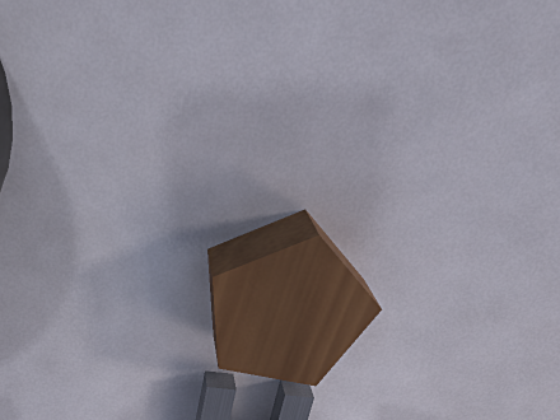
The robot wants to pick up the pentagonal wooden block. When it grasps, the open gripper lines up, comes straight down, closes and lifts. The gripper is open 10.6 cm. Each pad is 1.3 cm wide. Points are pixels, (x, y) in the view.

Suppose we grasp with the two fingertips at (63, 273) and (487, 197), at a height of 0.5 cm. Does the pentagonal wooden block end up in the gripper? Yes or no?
Yes
